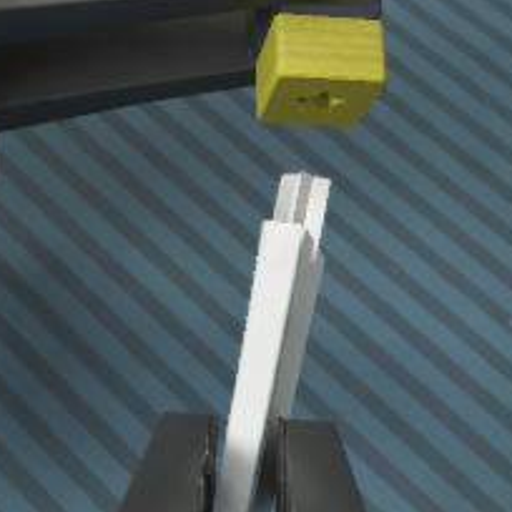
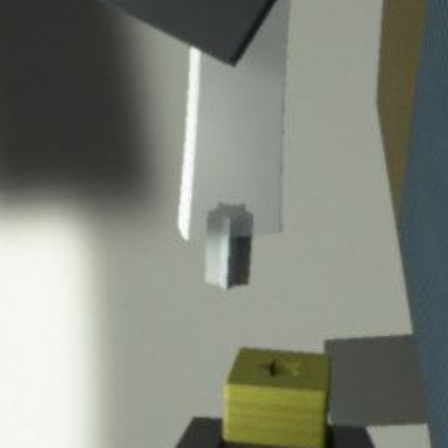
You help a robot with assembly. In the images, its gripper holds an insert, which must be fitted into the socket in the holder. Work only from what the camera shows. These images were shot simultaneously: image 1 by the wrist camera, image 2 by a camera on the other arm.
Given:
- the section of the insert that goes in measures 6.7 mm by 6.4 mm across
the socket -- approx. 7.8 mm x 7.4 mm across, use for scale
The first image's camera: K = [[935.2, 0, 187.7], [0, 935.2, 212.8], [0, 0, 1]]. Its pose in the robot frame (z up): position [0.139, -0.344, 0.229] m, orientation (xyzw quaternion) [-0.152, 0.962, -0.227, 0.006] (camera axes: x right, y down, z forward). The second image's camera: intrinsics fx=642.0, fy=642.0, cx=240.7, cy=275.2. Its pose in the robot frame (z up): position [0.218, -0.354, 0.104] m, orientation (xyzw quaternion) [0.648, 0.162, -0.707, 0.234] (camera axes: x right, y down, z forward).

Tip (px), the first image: [307, 179]
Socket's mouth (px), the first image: [319, 103]
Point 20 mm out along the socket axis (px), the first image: [324, 229]
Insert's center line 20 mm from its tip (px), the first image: [279, 322]
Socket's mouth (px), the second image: [280, 367]
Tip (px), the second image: [227, 280]
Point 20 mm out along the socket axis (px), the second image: [285, 251]
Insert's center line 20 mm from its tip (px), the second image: [233, 156]
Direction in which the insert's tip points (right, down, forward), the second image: [-0.05, 0.88, 0.47]
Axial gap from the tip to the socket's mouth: 1.59 cm
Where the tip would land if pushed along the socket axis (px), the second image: [225, 374]
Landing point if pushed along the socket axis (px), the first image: [303, 75]
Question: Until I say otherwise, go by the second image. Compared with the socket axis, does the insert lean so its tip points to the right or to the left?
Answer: Left
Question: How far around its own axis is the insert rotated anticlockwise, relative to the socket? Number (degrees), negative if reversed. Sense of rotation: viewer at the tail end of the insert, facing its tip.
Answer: 25.0
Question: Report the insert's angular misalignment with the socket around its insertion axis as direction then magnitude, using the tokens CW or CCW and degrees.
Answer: CCW 25.0
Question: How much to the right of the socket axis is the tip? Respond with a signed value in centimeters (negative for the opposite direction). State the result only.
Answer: -0.90
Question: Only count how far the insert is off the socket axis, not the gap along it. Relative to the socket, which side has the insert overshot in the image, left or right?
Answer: Left
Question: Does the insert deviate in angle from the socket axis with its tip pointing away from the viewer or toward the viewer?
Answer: Away
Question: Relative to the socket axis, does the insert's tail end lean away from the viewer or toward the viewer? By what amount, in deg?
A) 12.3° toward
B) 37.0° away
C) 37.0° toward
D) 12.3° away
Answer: A
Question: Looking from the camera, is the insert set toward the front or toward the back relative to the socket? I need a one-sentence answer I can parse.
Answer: It is set toward the front.
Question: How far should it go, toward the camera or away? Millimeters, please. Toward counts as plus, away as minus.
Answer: -3.4 mm
